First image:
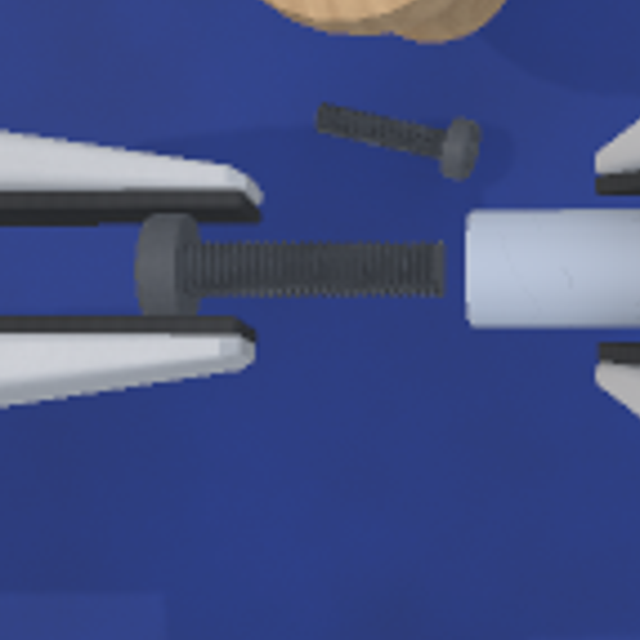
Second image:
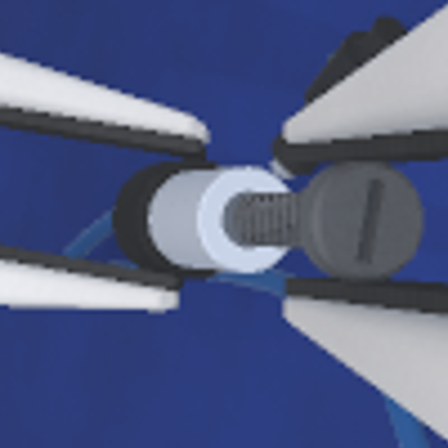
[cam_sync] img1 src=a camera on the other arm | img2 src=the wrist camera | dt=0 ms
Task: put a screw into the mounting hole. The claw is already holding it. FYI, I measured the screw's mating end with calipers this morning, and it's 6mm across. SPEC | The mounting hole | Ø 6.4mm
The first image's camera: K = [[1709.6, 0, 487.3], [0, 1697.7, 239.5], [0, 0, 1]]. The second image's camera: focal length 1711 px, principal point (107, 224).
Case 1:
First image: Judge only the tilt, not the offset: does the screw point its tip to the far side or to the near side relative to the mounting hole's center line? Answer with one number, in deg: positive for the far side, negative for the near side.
0
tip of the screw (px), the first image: (443, 268)
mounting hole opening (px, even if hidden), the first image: (470, 268)
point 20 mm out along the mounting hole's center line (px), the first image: (274, 269)
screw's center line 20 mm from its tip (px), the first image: (248, 269)
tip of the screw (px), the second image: (257, 219)
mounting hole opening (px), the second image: (248, 219)
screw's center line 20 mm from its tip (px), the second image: (327, 220)
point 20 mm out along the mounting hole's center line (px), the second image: (317, 220)
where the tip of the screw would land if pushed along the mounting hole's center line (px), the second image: (249, 219)
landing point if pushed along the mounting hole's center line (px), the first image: (470, 268)
